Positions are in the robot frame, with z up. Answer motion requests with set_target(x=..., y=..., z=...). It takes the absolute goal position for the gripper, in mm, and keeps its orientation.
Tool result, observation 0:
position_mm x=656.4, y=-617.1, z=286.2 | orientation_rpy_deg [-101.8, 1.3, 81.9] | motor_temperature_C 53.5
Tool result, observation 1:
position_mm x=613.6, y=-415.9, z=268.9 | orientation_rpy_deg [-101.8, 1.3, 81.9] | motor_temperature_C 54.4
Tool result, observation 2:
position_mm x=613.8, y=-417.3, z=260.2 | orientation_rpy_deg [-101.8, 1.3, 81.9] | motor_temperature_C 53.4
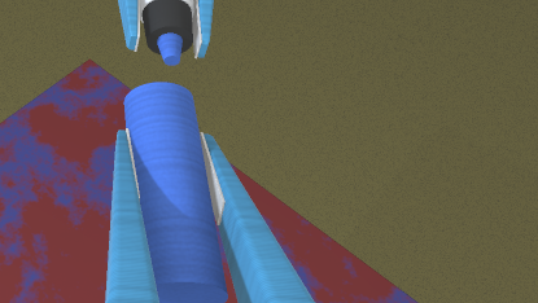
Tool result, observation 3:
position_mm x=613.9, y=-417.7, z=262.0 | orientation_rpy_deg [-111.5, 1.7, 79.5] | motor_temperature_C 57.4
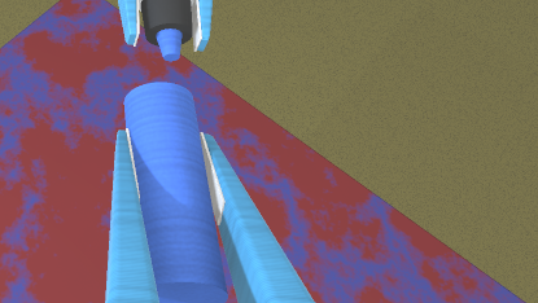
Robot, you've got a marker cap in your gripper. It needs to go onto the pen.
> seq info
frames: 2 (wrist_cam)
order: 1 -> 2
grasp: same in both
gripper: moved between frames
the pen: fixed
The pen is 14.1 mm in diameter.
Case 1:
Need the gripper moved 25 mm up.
set_target(x=613.9, y=-417.7, z=287.0)
